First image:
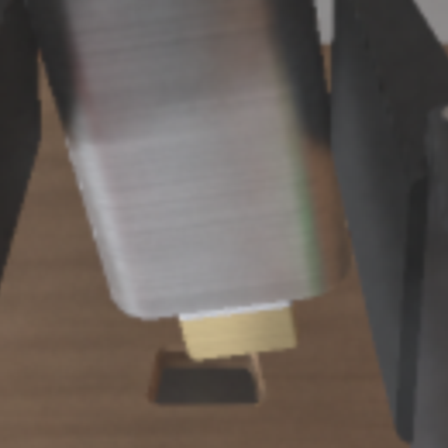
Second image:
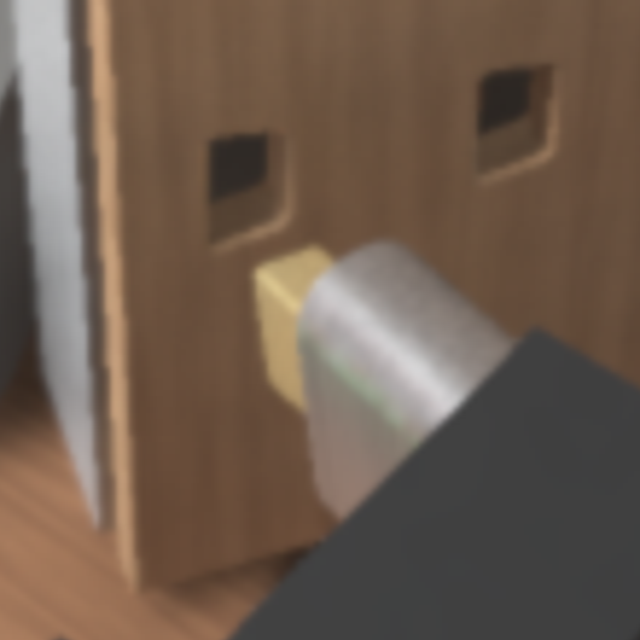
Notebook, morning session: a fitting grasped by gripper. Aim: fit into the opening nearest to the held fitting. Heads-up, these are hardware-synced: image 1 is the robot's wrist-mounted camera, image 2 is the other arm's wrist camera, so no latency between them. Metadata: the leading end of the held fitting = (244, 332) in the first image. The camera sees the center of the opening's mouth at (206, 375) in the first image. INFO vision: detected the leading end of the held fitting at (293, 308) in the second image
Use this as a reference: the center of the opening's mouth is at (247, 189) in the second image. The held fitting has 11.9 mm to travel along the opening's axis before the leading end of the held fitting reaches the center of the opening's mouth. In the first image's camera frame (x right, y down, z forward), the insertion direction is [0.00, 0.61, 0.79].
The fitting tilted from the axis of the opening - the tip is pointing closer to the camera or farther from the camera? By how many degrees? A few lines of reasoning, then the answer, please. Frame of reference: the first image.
Tip at (244, 332)
50 mm back along its center line: (180, 40)
If it were straight, that would be at (255, 123)
The difference has a component of 94.0 px farther from the camera
At about 7.27 px/mm, that's 94.0 / 7.27 = 12.9 mm
Its rear end leans asin(12.9 / 50) = 15° that way, so its tip points closer to the camera
Answer: Closer, 15°
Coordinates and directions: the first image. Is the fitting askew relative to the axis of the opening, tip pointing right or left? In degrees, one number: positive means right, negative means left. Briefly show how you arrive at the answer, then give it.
Tip at (244, 332)
50 mm back along its center line: (180, 40)
If it were straight, that would be at (255, 123)
The difference has a component of 78.5 px left
At about 9.04 px/mm, that's 78.5 / 9.04 = 8.7 mm
Its rear end leans asin(8.7 / 50) = 10° that way, so its tip points right
Answer: 10
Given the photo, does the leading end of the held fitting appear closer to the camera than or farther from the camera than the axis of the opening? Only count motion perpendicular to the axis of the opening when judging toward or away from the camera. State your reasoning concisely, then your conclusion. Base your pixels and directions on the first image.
The first image: tip at (244, 332), opening at (206, 375)
The second image: tip at (293, 308), opening at (247, 189)
Let g be the gap along the axis, d the offset away from the first image's camera, and s the offset to the right in the first image
s ≈ 5.1 mm
In the first image it looks 5.7 mm out along the axis: 0.41 g + 0.91 d - 0.03 s = 5.7
In the second image it looks 12.4 mm out along the axis: 0.77 g + 0.19 d + 0.61 s = 12.4
Solving: g = 11.8 mm, d = 1.1 mm
Answer: Farther
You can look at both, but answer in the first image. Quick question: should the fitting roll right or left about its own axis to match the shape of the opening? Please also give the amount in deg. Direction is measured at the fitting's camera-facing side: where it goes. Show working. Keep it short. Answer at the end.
Across its tip, its midline runs from (192, 339) to (296, 325)
Matched to the opening, that would run from (192, 337) to (296, 327)
So it's rolled about 3° right
Answer: Left, 3°
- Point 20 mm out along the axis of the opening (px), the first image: (207, 311)
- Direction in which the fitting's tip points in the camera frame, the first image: [0.16, 0.79, 0.59]
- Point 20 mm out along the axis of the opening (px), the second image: (312, 339)
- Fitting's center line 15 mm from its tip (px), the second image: (382, 392)
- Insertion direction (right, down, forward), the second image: [-0.37, -0.62, 0.69]
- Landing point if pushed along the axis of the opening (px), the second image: (255, 221)
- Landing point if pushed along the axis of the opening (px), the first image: (242, 369)
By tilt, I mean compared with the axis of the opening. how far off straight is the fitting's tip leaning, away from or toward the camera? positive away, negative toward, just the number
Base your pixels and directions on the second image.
+5°
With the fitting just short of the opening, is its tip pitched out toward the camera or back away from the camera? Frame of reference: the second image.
Back away from the camera
